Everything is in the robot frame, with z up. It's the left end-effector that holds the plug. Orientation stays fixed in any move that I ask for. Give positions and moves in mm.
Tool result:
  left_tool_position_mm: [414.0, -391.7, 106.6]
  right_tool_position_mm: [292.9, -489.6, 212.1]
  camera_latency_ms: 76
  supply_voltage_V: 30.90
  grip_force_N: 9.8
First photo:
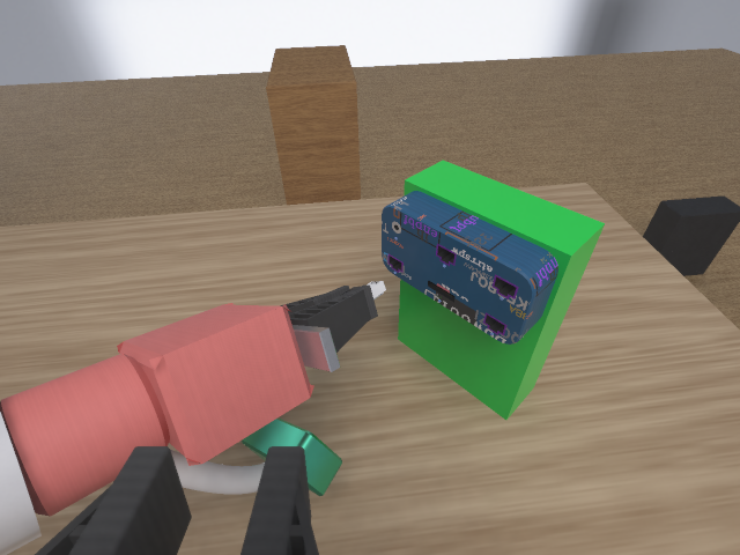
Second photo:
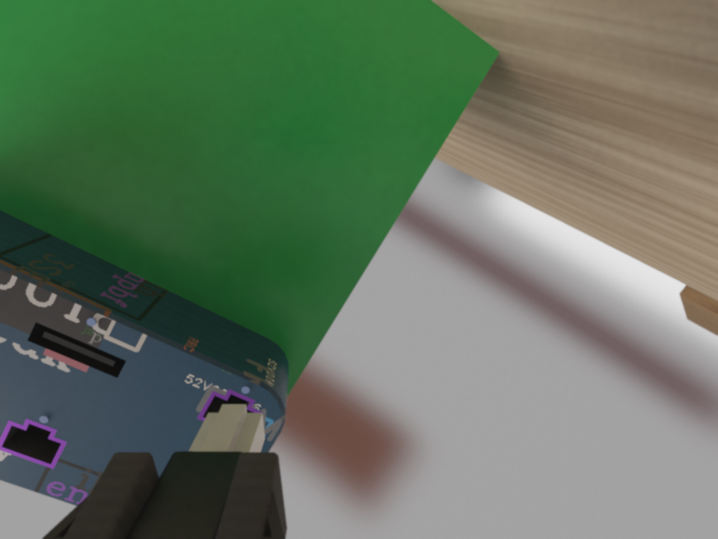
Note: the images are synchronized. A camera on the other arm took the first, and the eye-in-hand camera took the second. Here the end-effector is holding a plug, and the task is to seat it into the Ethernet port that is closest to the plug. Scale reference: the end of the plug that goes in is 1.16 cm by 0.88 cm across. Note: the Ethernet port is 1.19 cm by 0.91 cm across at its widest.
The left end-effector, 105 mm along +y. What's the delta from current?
[0.0, 105.0, 0.0]

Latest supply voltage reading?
30.90 V
